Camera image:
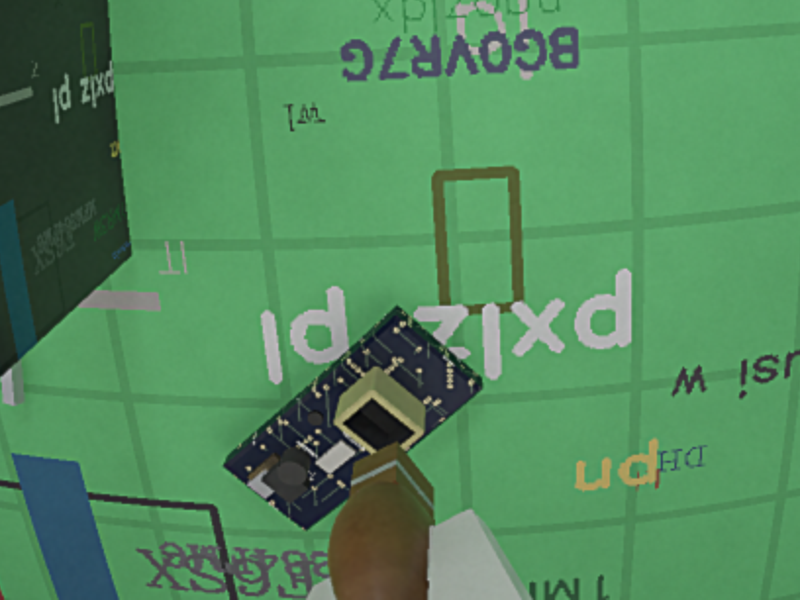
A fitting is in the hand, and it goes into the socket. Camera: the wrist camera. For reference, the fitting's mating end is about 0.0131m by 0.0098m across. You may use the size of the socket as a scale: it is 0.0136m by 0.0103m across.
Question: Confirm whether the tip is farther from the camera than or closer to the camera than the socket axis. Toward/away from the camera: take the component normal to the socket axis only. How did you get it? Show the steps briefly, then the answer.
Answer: Tip at (394,473), socket at (378,428)
Gap along the axis ≈ 27.7 mm
Pushed straight in, it lands at (402,405)
Its miss has a component of 26.3 px closer to the camera
Scale that way ≈ 3.67 px/mm
Offset = 26.3 / 3.67 = 7.2 mm
Answer: closer
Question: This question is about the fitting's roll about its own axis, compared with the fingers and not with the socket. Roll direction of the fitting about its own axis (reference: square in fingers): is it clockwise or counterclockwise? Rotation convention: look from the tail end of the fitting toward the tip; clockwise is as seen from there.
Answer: clockwise
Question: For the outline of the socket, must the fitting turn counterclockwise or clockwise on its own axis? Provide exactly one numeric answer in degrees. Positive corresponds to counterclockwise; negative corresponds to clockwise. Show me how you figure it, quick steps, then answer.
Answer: Across its tip, its midline runs from (374,483) to (414,463)
Matched to the socket, that would run from (377,486) to (410,459)
So it's rolled about 14° clockwise
Answer: +14
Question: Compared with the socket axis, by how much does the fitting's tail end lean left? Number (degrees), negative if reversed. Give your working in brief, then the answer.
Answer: Tip at (394,473)
30 mm back along its center line: (389,571)
If it were straight, that would be at (382,571)
The difference has a component of 6.5 px right
At about 6.18 px/mm, that's 6.5 / 6.18 = 1.1 mm
Its tail end leans asin(1.1 / 30) = 2° that way, so its tip points left
Answer: -2
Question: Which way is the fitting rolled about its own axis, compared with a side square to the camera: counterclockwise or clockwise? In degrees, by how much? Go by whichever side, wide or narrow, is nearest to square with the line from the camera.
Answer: counterclockwise, 35°
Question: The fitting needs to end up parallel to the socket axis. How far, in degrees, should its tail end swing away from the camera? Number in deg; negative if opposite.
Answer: +1
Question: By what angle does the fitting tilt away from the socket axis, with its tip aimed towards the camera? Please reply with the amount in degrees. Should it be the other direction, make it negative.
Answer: -1
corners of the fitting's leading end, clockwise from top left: (356,461), (397,441), (431,485), (391,504)
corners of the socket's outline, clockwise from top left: (341,423), (372,397), (416,433), (385,458)
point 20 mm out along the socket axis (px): (371,477)
